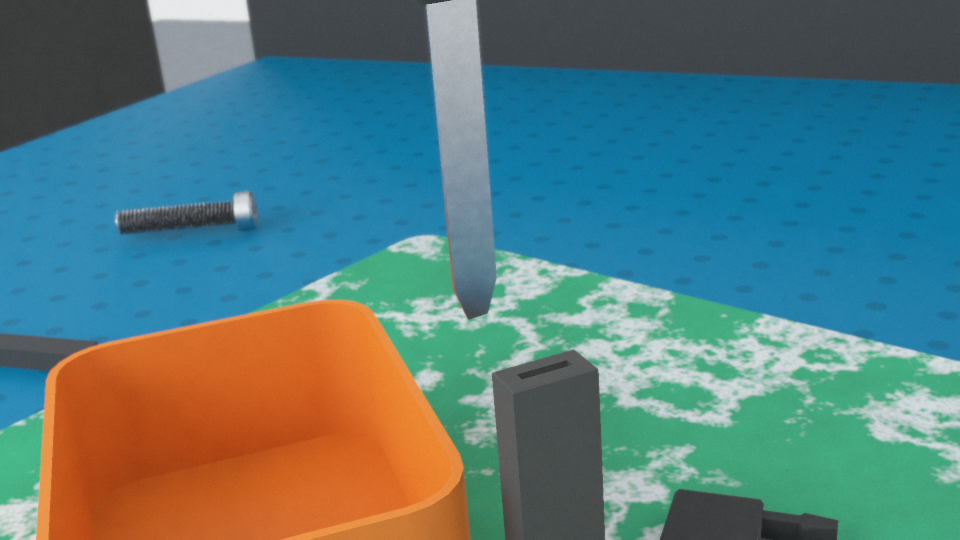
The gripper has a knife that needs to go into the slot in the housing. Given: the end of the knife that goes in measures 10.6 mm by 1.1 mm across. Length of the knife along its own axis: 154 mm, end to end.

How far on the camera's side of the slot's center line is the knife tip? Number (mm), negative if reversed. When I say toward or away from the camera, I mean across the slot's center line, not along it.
-15
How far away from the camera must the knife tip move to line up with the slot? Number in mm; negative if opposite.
-15
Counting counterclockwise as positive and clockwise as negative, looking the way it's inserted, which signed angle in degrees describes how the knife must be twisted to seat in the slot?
-6°
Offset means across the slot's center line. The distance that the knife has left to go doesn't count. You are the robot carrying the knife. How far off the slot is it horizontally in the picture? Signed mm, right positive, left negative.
-14 mm
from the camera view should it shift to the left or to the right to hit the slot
to the right
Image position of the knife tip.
[477, 316]
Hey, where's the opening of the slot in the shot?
[544, 369]
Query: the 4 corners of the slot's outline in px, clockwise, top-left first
[516, 374], [567, 360], [572, 364], [521, 379]
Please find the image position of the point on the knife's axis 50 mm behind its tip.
[459, 95]
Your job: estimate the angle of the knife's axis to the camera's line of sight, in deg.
65 deg
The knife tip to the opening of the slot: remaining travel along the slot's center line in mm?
7 mm
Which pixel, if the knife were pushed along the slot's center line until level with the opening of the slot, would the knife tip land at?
[479, 342]
